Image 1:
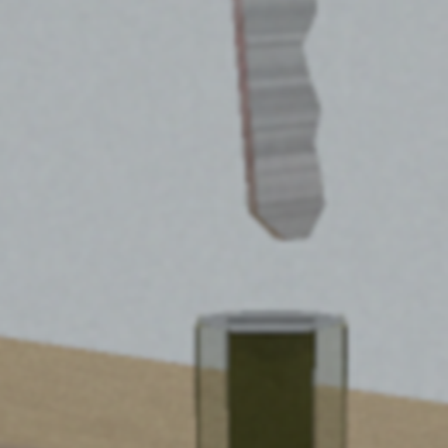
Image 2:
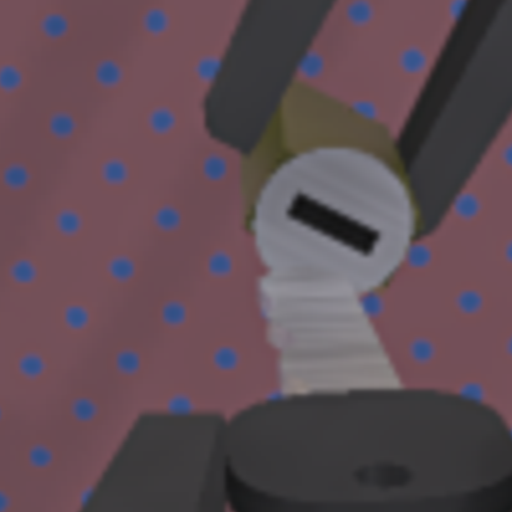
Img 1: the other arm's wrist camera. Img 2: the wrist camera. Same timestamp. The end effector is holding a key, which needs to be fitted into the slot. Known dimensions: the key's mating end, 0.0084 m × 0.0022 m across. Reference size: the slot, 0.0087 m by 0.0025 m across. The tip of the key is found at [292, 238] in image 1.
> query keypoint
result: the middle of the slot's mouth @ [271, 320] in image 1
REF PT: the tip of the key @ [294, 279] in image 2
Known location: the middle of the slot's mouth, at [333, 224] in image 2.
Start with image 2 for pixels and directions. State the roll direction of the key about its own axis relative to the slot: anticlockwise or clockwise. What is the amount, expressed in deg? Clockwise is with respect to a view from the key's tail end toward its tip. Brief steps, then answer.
Across its tip, its midline runs from [280, 280] to [308, 278]
Matched to the slot, that would run from [282, 273] to [307, 285]
So it's rolled about 29° anticlockwise
Final answer: anticlockwise, 29°

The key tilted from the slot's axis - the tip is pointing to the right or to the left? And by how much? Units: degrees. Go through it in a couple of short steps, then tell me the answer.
Tip at [294, 279]
30 mm back along its center line: [345, 402]
If it were straight, that would be at [311, 404]
The difference has a component of 33.6 px to the right
At about 13.5 px/mm, that's 33.6 / 13.5 = 2.5 mm
Its tail end leans asin(2.5 / 30) = 5° that way, so its tip points to the left
Final answer: left, 5°

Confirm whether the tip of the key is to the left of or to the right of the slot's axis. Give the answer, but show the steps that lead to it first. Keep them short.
Tip at [294, 279], slot at [333, 224]
Gap along the axis ≈ 7.6 mm
Pushed straight in, it lands at [291, 253]
Its miss has a component of 46.5 px to the left
Scale that way ≈ 11.01 px/mm
Offset = 46.5 / 11.01 = 4.2 mm
Final answer: left

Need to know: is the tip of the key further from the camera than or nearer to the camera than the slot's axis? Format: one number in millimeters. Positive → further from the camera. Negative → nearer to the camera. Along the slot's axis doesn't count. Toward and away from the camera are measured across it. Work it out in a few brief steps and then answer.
Image 2: tip at [294, 279], slot at [333, 224]
Image 1: tip at [292, 238], slot at [271, 320]
Let g be the gap along the axis, d the offset away from image 2's camera, and s the offset to the right in image 2
s ≈ -4.2 mm
In image 2 it looks 4.0 mm out along the axis: 0.29 g + 0.96 d + 0.04 s = 4.0
In image 1 it looks 8.1 mm out along the axis: 0.99 g + 0.11 d - 0.09 s = 8.1
Solving: g = 7.6 mm, d = 2.1 mm
Final answer: 2.1
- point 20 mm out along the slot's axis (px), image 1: [271, 113]
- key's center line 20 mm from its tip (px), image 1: [277, 37]
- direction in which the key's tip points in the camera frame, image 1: [0.07, 0.98, 0.19]
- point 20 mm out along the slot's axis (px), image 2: [347, 294]
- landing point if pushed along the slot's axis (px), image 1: [292, 314]
